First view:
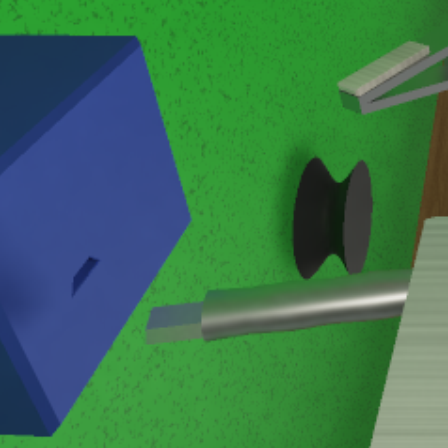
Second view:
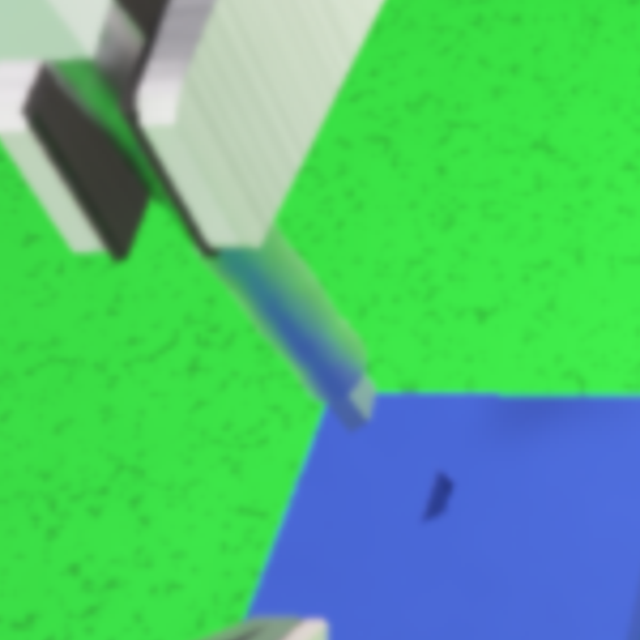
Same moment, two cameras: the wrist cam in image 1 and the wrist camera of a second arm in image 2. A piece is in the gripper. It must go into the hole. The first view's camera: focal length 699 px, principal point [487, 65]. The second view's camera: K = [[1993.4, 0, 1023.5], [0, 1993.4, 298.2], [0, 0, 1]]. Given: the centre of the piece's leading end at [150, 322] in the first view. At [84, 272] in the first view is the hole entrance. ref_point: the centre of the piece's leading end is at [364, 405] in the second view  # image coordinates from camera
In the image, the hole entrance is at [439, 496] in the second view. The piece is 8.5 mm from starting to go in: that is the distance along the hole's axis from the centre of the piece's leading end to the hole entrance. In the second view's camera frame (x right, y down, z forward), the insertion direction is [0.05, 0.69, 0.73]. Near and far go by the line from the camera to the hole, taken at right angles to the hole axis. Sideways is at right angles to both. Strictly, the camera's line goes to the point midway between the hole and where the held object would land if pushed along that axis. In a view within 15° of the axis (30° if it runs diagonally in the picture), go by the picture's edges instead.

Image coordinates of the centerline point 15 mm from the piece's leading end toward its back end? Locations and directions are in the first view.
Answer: [276, 307]
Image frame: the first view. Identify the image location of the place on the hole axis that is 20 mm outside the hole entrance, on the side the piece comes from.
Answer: [243, 277]
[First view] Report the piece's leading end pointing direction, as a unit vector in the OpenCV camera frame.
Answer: [-0.99, 0.08, -0.14]
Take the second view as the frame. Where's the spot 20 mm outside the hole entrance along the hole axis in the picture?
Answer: [374, 340]
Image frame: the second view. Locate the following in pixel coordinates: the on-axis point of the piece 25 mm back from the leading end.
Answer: [243, 247]
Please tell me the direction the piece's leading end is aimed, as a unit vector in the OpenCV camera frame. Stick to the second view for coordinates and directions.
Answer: [0.07, 0.51, 0.86]
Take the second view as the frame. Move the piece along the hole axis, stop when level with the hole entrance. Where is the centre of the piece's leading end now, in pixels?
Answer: [392, 468]
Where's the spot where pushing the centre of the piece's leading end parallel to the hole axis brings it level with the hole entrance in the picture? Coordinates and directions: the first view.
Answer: [82, 319]
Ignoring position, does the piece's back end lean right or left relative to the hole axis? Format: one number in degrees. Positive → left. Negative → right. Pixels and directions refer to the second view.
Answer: 7
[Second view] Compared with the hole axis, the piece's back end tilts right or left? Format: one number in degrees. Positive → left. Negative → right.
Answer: 7
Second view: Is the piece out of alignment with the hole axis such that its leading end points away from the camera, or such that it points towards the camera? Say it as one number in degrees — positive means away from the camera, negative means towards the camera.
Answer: 10
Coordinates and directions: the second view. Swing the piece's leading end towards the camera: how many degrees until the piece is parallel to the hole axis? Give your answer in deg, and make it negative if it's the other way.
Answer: 10
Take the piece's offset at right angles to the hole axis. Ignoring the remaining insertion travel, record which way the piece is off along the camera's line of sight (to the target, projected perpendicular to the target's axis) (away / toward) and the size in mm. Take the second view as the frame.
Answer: Away, 5.1 mm
